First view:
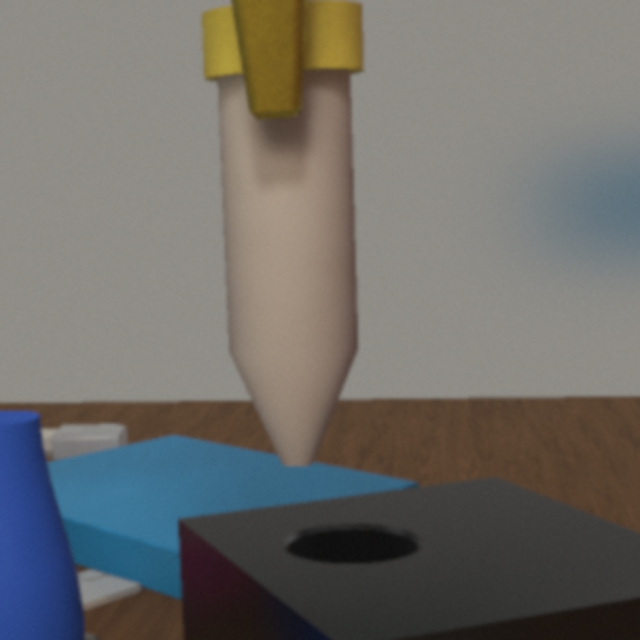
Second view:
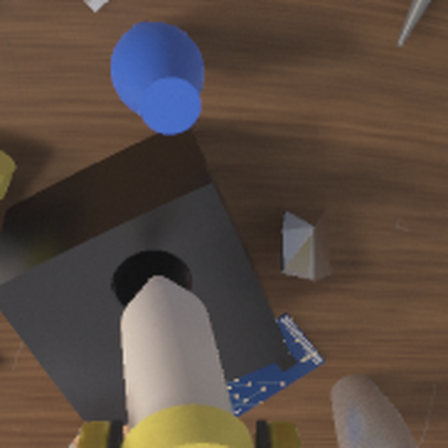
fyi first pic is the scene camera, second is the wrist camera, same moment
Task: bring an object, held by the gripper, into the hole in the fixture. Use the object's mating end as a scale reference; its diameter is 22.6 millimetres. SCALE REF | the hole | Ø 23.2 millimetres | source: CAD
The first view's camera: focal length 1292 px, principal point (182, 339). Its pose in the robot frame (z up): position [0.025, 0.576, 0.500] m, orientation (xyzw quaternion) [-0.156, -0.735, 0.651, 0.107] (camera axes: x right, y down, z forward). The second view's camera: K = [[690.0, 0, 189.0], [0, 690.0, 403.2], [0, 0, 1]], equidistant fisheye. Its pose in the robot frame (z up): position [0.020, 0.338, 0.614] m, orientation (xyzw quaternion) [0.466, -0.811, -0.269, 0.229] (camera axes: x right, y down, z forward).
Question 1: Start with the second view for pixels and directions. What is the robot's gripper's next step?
Shift the object 2 mm left and 9 mm to the far side. Then push it straight in.
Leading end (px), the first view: (297, 462)
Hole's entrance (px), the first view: (351, 542)
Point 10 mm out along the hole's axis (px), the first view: (350, 487)
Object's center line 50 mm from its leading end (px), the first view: (287, 178)
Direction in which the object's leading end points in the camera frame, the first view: [0.05, 0.99, 0.13]
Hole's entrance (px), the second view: (151, 285)
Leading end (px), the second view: (158, 284)
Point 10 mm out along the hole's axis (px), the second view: (154, 303)
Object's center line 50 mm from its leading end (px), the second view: (177, 399)
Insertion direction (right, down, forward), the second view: [-0.12, -0.65, 0.75]
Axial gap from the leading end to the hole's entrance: 14 mm
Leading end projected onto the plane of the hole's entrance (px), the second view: (154, 259)
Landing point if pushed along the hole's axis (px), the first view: (300, 542)
